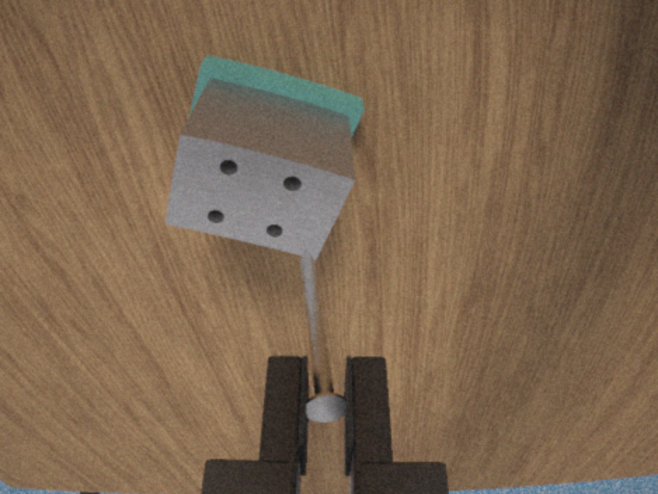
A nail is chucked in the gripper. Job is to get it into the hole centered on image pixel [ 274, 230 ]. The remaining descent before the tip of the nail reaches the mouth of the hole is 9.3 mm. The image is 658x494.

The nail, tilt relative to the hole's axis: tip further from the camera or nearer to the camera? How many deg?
Further, 7°
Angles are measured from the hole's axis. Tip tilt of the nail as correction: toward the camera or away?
As correction, the tip should be tilted 7° toward the camera.
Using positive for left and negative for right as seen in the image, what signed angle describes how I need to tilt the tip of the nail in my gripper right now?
-5°
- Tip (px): [305, 249]
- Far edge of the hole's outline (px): [274, 237]
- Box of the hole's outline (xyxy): [266, 224, 282, 237]
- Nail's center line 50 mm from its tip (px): [320, 358]
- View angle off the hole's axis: 39°
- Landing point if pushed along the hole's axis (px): [306, 232]
